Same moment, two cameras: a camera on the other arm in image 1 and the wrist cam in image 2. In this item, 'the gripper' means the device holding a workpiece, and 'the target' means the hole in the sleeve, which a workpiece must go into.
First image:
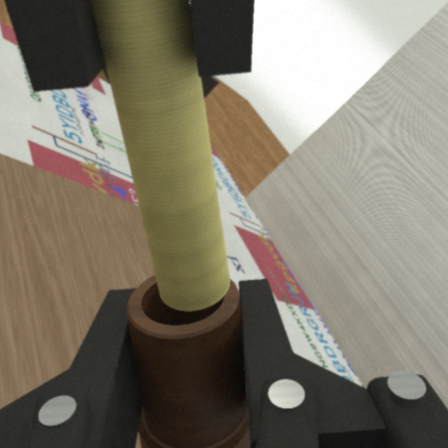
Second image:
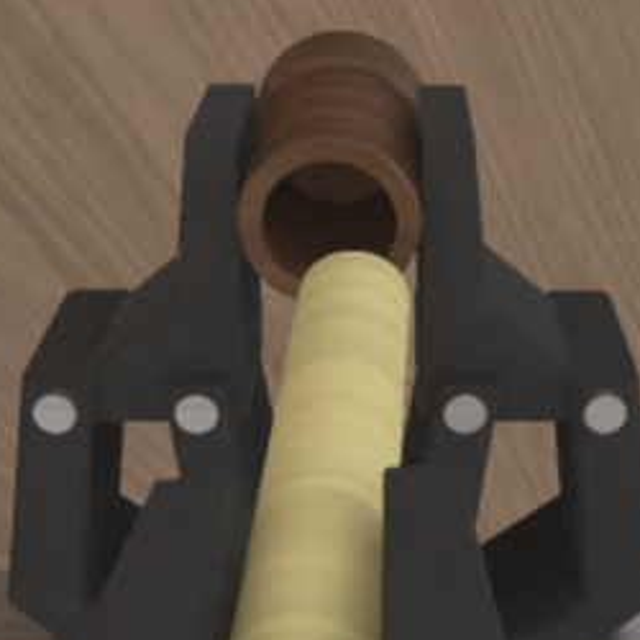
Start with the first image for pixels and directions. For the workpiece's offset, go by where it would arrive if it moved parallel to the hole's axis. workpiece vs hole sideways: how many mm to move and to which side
2.1 mm, left
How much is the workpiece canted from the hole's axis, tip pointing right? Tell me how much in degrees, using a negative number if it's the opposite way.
3
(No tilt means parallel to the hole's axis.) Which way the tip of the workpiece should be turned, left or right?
It should be turned to the left.
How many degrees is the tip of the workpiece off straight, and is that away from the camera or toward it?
7°, away from the camera
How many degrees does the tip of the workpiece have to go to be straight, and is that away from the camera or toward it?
7°, toward the camera
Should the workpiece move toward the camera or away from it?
away
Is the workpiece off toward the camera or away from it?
toward
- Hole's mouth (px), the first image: [183, 297]
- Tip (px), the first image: [194, 284]
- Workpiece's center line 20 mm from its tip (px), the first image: [173, 170]
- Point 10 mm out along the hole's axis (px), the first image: [176, 244]
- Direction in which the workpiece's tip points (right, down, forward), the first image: [0.11, 0.88, 0.46]
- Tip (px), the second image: [354, 298]
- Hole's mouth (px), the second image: [328, 224]
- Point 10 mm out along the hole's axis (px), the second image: [323, 267]
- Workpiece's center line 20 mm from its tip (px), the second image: [337, 433]
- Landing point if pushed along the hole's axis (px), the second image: [356, 271]
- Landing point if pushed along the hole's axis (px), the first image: [198, 316]
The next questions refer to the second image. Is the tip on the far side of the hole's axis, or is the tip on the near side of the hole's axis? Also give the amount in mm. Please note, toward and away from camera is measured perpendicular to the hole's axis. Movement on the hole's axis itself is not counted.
4.9 mm to the far side
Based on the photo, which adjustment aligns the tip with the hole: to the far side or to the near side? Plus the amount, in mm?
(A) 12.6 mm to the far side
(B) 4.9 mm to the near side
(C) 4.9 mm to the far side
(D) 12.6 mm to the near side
B
